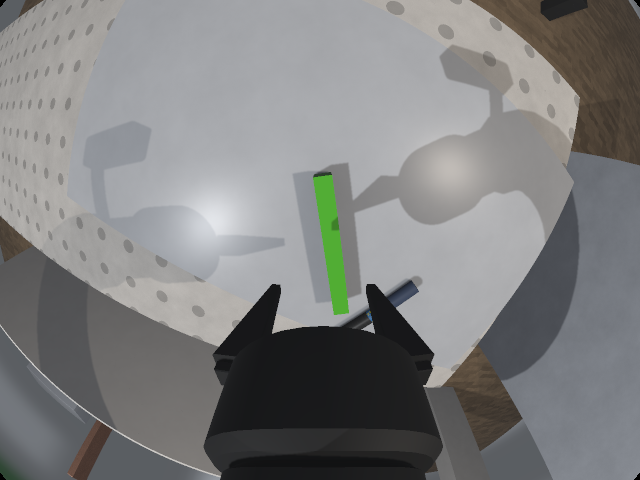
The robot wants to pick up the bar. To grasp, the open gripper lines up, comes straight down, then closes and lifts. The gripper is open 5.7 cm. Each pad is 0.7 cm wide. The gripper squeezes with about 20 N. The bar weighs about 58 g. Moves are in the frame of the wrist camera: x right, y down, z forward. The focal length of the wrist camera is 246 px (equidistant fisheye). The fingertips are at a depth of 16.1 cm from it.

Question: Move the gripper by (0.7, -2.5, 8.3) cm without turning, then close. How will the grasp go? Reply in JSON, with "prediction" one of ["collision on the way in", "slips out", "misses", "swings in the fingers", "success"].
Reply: {"prediction": "success"}

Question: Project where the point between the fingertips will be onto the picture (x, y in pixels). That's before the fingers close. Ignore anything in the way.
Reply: (329, 247)
